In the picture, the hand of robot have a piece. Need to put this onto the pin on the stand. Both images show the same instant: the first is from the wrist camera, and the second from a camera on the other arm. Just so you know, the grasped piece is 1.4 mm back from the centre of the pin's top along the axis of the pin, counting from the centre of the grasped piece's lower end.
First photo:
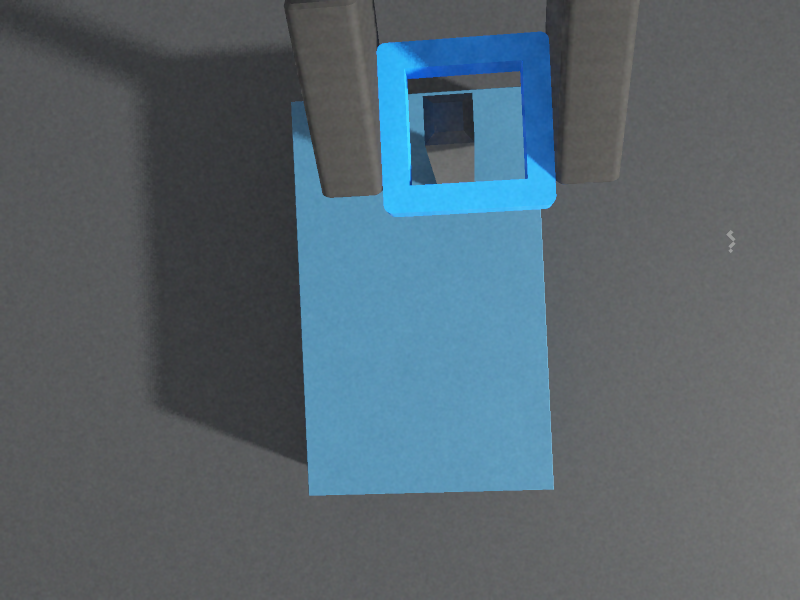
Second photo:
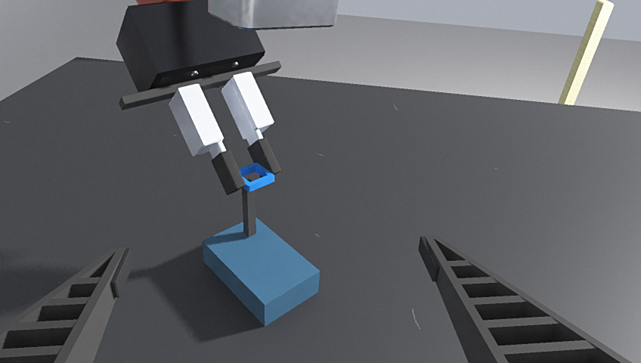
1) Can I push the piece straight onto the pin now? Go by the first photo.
Yes. It's lined up and straight, so push it straight on.
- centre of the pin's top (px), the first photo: (448, 116)
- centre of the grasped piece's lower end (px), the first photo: (465, 131)
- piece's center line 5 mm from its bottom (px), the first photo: (465, 124)
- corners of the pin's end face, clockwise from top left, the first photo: (432, 103), (462, 101), (463, 130), (434, 132)
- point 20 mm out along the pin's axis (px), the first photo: (443, 80)
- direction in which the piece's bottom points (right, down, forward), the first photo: [0.09, 0.00, 1.00]
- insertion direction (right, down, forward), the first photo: [0.09, 0.00, 1.00]
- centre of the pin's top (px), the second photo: (248, 181)
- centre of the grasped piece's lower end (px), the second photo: (252, 179)
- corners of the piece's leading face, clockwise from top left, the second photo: (230, 178), (256, 168), (274, 181), (248, 192)
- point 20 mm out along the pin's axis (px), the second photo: (247, 158)
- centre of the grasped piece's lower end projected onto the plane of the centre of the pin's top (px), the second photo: (252, 181)
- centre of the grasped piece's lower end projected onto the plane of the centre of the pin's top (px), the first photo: (466, 133)
